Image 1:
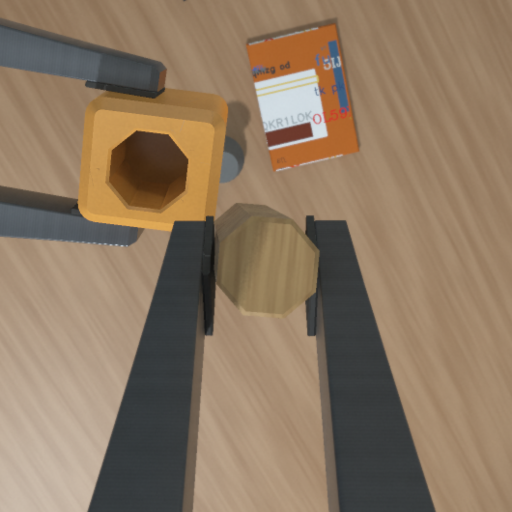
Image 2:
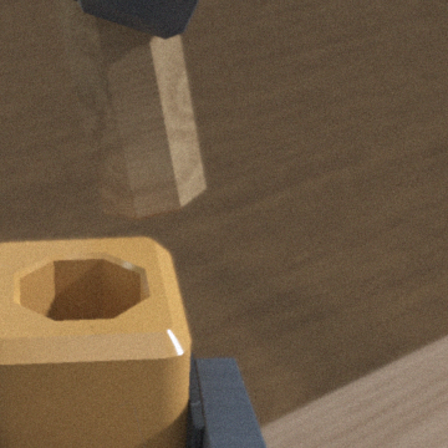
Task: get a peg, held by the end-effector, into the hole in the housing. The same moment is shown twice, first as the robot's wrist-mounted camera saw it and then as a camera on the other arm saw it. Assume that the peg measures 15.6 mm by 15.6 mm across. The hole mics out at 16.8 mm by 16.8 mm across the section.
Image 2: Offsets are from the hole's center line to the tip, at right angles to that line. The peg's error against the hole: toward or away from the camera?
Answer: Away
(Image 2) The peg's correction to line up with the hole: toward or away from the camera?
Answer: Toward
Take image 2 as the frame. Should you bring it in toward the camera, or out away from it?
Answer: In toward the camera
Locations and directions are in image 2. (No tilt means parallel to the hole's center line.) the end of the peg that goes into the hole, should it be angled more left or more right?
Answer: left
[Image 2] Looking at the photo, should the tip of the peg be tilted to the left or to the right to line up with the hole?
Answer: To the left.
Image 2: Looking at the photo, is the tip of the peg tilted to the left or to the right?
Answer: To the right.
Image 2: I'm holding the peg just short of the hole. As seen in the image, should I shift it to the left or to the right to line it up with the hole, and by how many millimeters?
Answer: To the left, 10.2 mm
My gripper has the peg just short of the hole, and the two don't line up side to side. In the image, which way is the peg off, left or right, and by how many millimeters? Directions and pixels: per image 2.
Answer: Right, 10.2 mm
